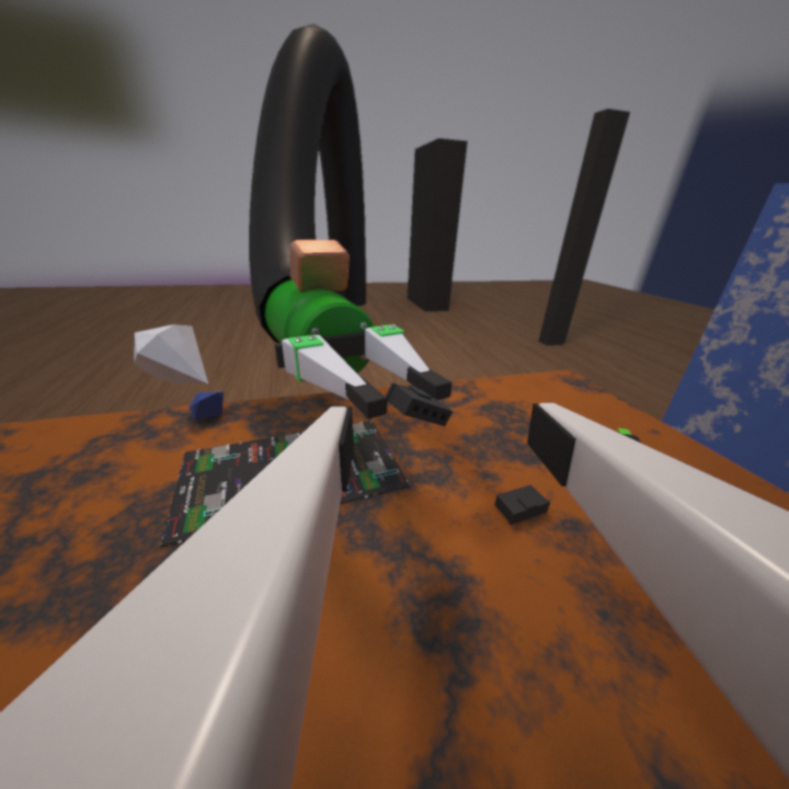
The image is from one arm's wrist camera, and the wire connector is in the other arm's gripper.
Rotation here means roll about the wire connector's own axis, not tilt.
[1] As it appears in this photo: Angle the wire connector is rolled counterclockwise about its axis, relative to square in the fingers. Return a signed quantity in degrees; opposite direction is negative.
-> -29

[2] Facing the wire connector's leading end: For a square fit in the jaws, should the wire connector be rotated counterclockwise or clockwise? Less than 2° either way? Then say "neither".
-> counterclockwise
